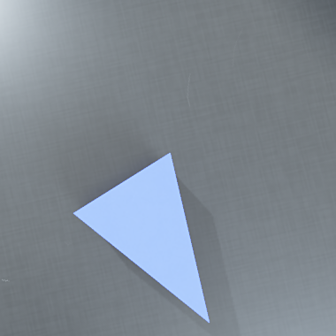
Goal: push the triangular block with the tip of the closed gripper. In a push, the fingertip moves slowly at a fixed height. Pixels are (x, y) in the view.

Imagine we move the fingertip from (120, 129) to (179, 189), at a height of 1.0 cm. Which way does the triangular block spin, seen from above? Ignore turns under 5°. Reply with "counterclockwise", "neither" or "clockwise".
clockwise
